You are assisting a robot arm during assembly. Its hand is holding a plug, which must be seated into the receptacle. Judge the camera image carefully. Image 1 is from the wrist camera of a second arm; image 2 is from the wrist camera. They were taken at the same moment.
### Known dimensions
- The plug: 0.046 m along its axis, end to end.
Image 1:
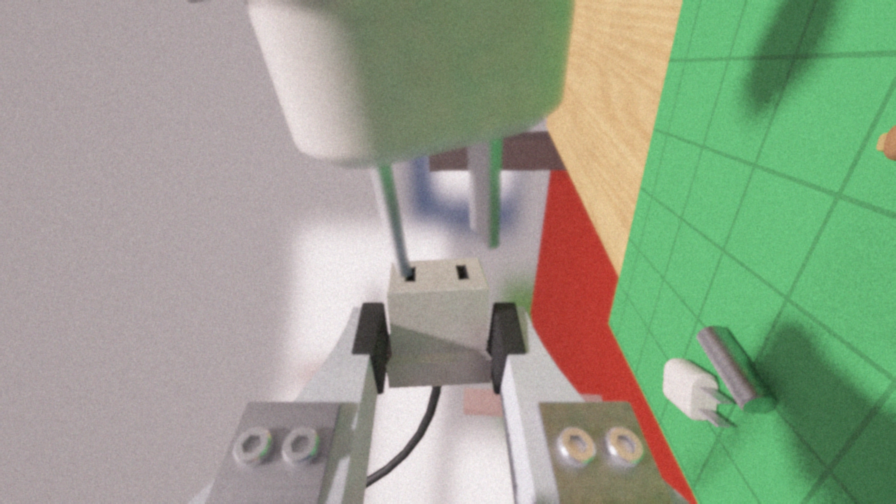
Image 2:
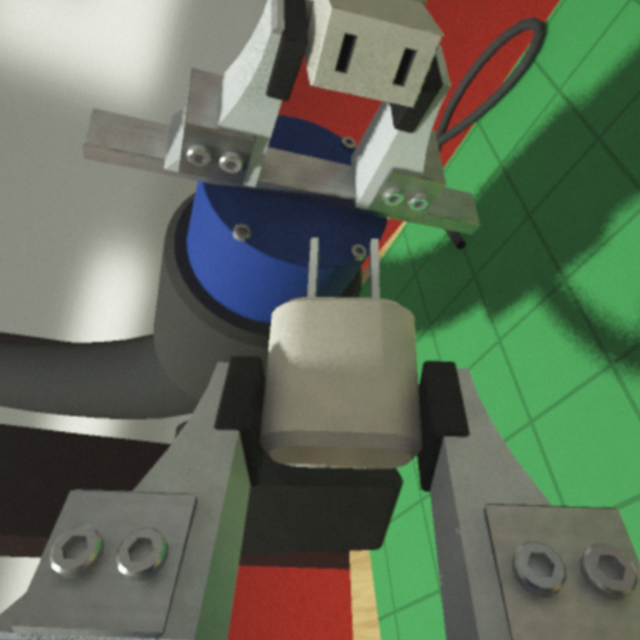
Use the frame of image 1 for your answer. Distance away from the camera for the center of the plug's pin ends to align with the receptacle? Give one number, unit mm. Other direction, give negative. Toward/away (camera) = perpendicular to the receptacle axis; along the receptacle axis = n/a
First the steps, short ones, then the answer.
Image 1: tip at (443, 250), receptacle at (436, 273)
Image 2: tip at (344, 246), receptacle at (375, 60)
Let g be the gap along the axis, d the offset away from image 1's camera, and s the offset to the right in image 1
s ≈ 1.3 mm
In image 1 it looks 3.1 mm out along the axis: 0.87 g + 0.49 d = 3.1
In image 2 it looks 30.0 mm out along the axis: 0.42 g - 0.65 d + 0.64 s = 30.0
Solving: g = 21.1 mm, d = -31.2 mm
Answer: 31.2
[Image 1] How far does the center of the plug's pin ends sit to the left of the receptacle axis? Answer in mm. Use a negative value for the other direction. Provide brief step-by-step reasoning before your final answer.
Tip at (443, 250), receptacle at (436, 273)
Gap along the axis ≈ 21.1 mm
Pushed straight in, it lands at (444, 365)
Its miss has a component of 6.2 px to the right
Scale that way ≈ 4.86 px/mm
Offset = 6.2 / 4.86 = 1.3 mm
Answer: -1.3
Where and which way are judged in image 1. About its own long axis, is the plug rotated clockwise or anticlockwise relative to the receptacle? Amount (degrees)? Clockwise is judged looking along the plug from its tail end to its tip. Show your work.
Across its tip, its midline runs from (394, 265) to (489, 236)
Matched to the receptacle, that would run from (393, 256) to (493, 245)
So it's rolled about 16° anticlockwise
Answer: 16° anticlockwise
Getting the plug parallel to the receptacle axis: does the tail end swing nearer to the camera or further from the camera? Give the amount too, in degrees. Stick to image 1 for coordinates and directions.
13° further
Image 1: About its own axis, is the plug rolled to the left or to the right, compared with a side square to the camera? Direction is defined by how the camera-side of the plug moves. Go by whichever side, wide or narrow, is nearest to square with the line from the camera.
Right
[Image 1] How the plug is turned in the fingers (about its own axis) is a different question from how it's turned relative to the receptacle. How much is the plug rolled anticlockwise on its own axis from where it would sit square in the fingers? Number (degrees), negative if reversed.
0
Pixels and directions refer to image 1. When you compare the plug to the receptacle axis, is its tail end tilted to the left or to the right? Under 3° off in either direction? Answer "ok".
Left
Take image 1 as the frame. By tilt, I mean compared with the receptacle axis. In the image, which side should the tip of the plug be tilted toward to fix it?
Left
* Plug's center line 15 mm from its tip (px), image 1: (432, 148)
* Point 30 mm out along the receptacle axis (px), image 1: (434, 147)
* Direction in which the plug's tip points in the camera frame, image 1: [0.09, 0.77, 0.64]
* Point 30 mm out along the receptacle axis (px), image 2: (407, 136)
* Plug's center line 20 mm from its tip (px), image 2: (342, 327)
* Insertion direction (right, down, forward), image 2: [-0.11, -0.74, 0.67]
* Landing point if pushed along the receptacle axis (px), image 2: (332, 189)
